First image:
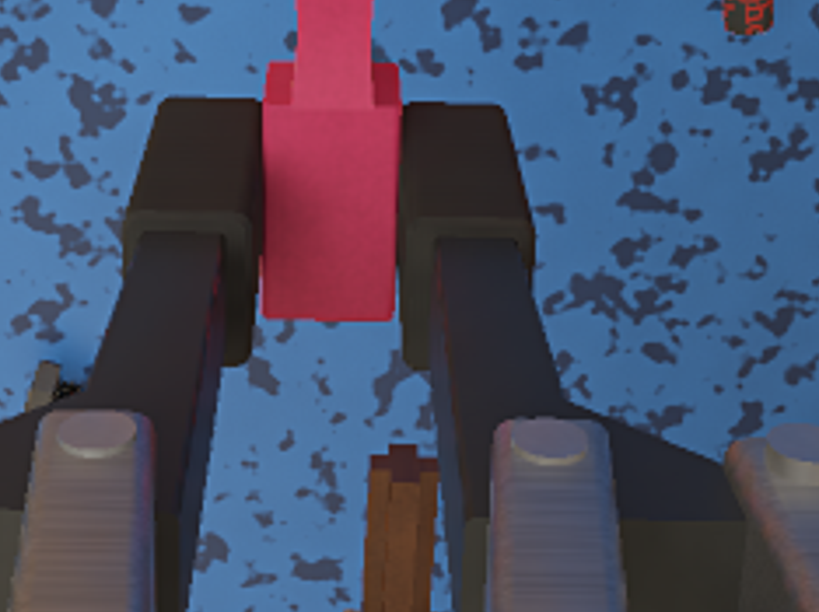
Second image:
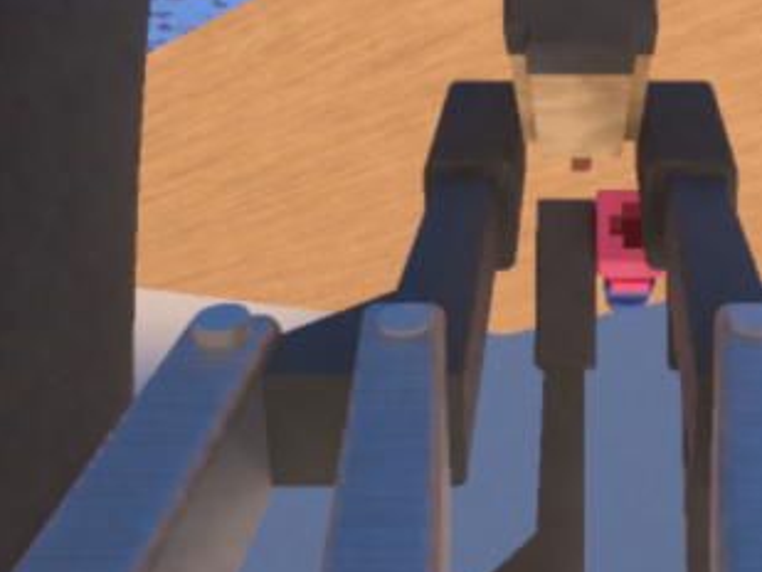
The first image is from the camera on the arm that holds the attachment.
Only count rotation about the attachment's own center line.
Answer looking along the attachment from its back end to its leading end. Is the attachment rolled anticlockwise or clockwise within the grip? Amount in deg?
0.0°
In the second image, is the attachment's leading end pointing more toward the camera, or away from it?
toward
